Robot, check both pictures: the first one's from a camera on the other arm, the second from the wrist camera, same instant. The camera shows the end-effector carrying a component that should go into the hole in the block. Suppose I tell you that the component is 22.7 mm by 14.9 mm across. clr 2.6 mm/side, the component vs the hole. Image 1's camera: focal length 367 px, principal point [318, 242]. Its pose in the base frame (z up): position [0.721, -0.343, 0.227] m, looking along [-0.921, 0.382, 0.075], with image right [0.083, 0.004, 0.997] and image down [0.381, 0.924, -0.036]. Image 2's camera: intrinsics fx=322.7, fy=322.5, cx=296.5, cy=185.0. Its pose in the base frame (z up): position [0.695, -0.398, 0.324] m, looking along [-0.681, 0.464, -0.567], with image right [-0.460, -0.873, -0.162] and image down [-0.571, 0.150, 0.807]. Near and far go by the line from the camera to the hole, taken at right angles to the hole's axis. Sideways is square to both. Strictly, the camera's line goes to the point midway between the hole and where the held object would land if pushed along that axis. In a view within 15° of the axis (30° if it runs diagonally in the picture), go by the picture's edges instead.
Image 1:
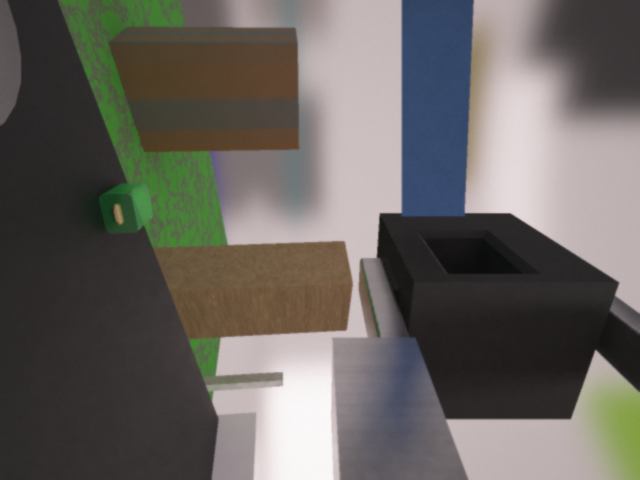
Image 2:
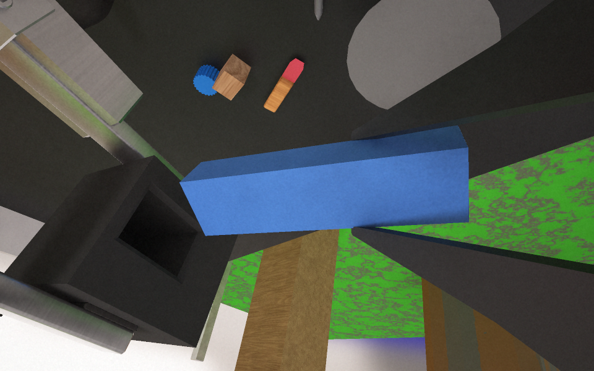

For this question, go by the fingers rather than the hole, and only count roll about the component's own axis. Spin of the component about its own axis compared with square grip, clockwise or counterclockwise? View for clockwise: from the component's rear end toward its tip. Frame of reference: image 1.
Counterclockwise
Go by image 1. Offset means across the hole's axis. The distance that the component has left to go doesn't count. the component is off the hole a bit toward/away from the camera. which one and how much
toward, 6 mm
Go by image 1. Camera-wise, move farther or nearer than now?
Farther
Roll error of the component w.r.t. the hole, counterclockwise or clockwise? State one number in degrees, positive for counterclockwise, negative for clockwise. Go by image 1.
-17.9
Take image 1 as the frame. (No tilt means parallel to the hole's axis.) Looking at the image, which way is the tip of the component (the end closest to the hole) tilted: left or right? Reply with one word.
right
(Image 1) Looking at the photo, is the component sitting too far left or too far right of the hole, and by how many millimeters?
Too far left, 11 mm
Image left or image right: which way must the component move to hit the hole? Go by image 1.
Image right
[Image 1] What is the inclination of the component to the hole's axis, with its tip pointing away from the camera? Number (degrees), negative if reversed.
-6.6
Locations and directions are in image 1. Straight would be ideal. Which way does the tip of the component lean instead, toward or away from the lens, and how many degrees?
Toward the lens, 6.6°
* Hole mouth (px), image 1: [469, 249]
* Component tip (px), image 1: [433, 208]
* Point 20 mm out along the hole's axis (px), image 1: [481, 181]
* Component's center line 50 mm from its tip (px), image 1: [437, 4]
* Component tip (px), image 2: [203, 198]
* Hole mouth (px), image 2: [166, 233]
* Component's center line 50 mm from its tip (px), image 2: [335, 185]
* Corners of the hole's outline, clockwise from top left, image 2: [152, 188], [201, 231], [180, 276], [122, 236]
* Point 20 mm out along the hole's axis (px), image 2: [207, 229]
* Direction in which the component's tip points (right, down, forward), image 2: [-0.94, 0.10, 0.34]
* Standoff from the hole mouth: 13 mm
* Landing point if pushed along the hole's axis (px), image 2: [178, 202]
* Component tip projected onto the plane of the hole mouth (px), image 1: [427, 251]
